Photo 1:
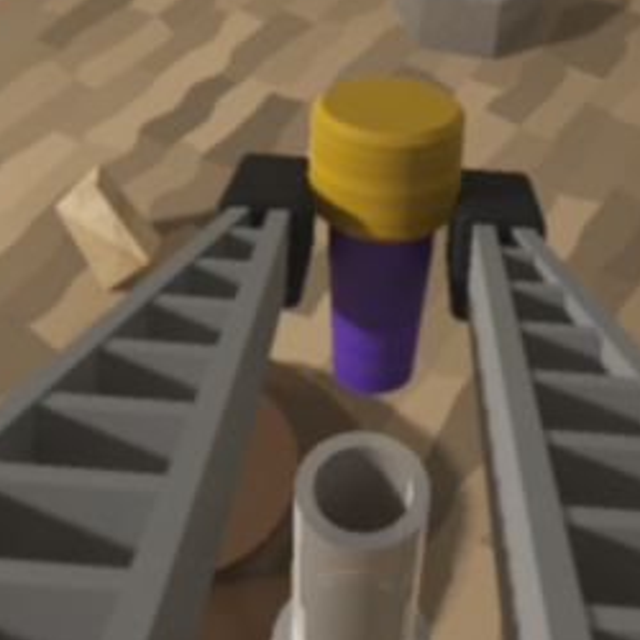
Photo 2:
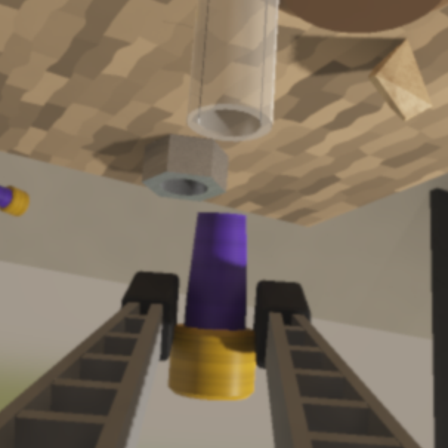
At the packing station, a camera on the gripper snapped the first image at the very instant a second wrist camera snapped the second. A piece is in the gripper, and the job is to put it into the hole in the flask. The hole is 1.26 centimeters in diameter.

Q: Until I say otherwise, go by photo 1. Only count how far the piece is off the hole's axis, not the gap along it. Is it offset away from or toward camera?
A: Away
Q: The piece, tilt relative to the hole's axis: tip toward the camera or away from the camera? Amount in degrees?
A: 14.9° toward
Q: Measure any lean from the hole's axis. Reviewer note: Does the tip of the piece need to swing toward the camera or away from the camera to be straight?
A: The tip needs to swing 14.9° away from the camera.
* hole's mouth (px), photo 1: (362, 488)
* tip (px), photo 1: (372, 369)
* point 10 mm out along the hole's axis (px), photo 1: (365, 440)
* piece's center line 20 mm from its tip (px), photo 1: (381, 224)
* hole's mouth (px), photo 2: (229, 123)
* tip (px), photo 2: (221, 214)
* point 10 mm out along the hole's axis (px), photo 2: (226, 170)
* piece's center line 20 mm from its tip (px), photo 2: (215, 315)
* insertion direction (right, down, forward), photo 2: [0.07, -0.95, 0.30]
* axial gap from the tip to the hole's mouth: 17 mm
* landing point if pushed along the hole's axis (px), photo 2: (227, 133)
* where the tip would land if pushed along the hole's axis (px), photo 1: (366, 455)
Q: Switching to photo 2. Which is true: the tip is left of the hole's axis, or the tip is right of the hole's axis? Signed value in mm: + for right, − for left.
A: 0
